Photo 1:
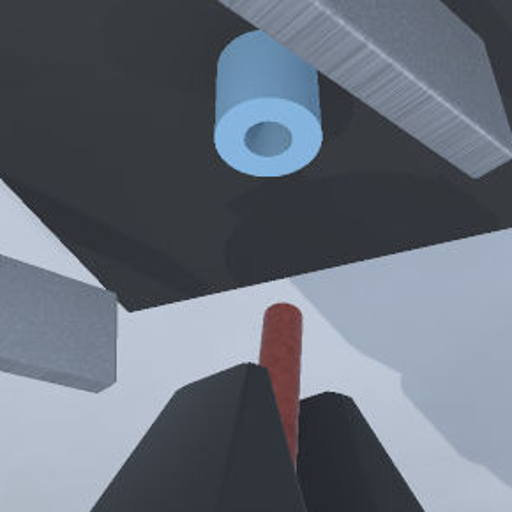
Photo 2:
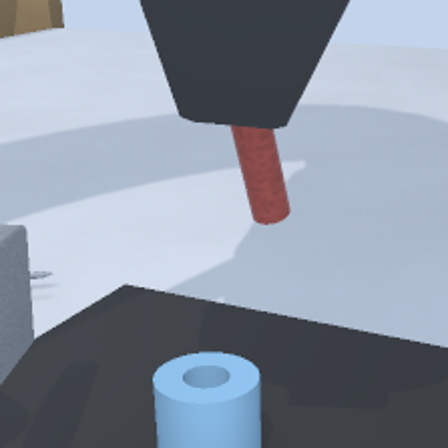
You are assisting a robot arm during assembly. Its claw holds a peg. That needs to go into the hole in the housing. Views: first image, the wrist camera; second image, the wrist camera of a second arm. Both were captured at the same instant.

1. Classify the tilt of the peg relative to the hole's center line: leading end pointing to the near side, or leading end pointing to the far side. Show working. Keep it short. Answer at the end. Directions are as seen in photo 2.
If it were straight, the peg would be seen about 72° from end-on
It's seen about 56° from end-on
Its rear end leans 72 - 56 = 16° to the near side, so its leading end points to the far side
Final answer: far side
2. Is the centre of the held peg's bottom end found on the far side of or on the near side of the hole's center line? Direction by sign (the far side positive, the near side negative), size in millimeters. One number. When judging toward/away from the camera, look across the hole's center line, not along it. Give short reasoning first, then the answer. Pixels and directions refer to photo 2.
Photo 2: leading end at (271,213), hole at (206,376)
Photo 1: leading end at (283,318), hole at (268,139)
Let g be the gap along the axis, d the offset away from photo 2's camera, and s the offset to the right in photo 2
s ≈ 11.6 mm
In photo 2 it looks 26.7 mm out along the axis: 0.88 g + 0.47 d - 0.02 s = 26.7
In photo 1 it looks 1.8 mm across the axis (right is positive): 0.75 d - 0.66 s = 1.8
Solving: g = 23.9 mm, d = 12.6 mm
Final answer: 12.6
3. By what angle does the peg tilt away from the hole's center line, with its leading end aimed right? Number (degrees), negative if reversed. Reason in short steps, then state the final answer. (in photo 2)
Leading end at (271,213)
10 mm back along its center line: (259,162)
If it were straight, that would be at (270,154)
The difference has a component of 11.5 px left
At about 6.18 px/mm, that's 11.5 / 6.18 = 1.9 mm
Its rear end leans asin(1.9 / 10) = 11° that way, so its leading end points right
Final answer: 11
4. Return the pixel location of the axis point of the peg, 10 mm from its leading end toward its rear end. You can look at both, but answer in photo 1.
(280,359)
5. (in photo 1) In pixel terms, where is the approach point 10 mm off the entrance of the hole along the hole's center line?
(269,184)
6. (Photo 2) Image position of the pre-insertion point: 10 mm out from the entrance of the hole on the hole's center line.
(203,321)
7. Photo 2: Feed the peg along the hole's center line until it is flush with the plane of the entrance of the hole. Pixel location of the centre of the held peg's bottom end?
(273,340)
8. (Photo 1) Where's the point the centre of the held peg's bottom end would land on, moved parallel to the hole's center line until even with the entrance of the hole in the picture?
(279,208)
